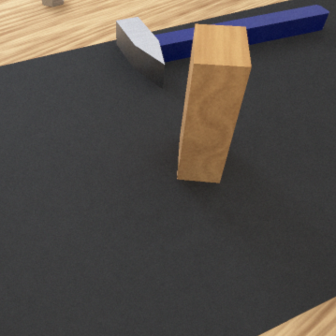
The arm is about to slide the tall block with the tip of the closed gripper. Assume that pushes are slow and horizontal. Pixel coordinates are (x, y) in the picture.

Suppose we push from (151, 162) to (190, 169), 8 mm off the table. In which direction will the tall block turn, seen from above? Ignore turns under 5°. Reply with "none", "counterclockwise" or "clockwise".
counterclockwise
